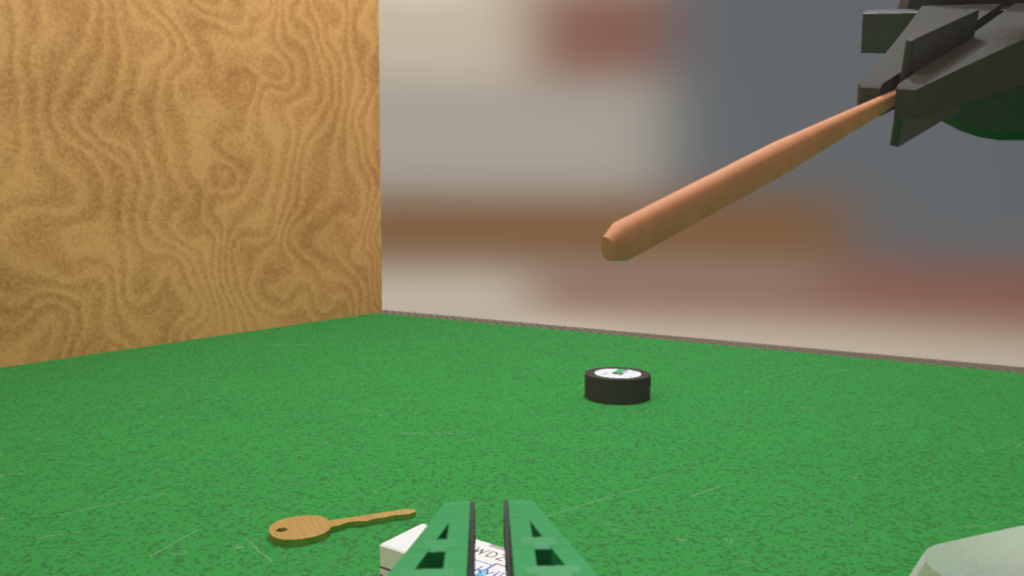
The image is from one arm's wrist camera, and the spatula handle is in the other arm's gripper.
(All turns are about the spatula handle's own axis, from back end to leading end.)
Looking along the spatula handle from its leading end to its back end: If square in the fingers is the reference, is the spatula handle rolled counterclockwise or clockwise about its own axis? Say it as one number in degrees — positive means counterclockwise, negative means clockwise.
-5
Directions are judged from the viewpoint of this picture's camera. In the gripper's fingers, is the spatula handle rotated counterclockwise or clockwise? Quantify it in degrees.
Clockwise, 5 deg
